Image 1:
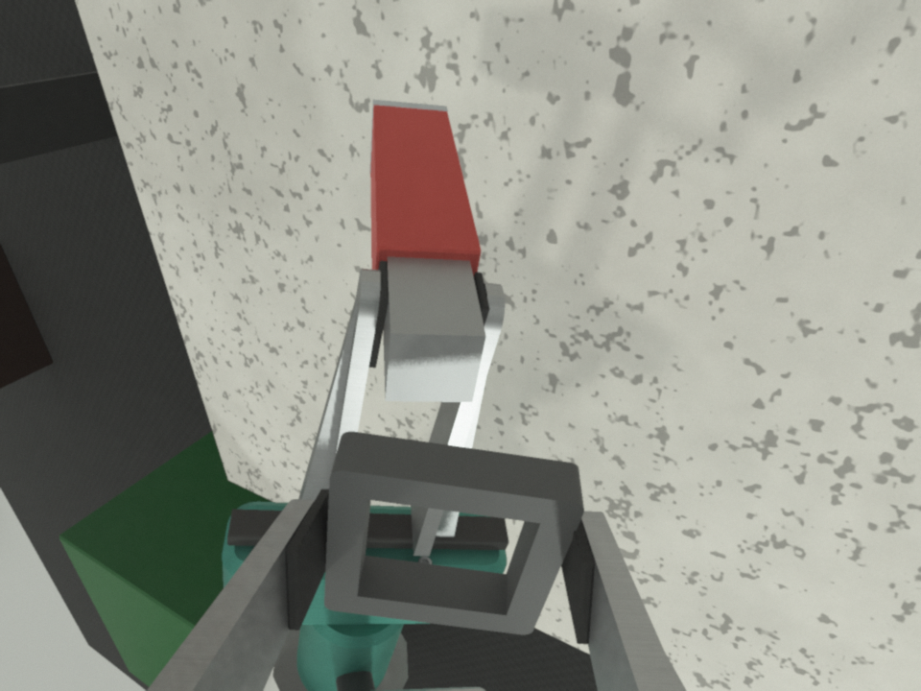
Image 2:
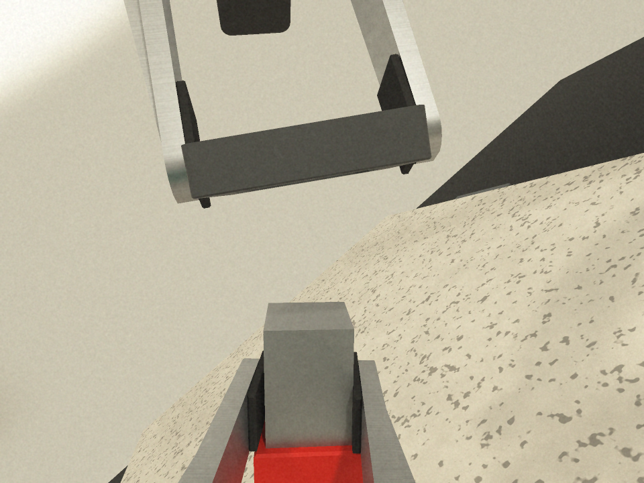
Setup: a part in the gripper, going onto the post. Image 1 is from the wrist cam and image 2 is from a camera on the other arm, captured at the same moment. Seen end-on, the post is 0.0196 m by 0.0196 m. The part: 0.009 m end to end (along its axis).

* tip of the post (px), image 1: (433, 369)
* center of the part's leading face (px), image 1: (445, 520)
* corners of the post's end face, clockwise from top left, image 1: (390, 333), (486, 336), (472, 402), (385, 401)
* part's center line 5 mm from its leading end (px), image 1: (444, 543)
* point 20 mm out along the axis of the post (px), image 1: (442, 442)
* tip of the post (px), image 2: (307, 314)
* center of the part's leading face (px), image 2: (311, 180)
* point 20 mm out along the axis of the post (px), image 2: (307, 231)
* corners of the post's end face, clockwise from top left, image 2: (268, 302), (344, 301), (354, 329), (263, 330)
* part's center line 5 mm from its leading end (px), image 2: (307, 156)
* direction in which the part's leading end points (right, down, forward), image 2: [0.17, 0.98, 0.12]
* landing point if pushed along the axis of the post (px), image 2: (311, 327)
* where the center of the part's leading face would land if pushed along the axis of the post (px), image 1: (432, 397)
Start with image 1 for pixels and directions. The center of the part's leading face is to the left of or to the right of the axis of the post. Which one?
left
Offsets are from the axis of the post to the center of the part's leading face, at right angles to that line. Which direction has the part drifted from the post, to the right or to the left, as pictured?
It has drifted to the left.
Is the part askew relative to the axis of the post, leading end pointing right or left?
right
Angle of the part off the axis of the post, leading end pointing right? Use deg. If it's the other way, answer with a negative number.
9
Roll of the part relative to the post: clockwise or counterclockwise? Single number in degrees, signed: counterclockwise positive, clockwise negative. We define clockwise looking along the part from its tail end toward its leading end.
-1
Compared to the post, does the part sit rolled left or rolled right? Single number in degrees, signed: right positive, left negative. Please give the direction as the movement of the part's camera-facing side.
1
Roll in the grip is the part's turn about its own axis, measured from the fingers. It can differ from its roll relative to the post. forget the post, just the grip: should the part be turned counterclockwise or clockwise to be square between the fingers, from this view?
counterclockwise
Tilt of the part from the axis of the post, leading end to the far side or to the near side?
far side
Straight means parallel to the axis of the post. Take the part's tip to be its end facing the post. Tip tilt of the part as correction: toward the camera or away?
As correction, the tip should be tilted 5° toward the camera.
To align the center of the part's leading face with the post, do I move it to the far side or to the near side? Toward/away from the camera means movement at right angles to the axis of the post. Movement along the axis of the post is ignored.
near side
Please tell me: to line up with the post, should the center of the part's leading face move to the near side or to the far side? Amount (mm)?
8 mm to the near side
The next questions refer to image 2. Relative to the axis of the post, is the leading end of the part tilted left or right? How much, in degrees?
10° right
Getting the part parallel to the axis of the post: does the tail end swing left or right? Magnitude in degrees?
10° right
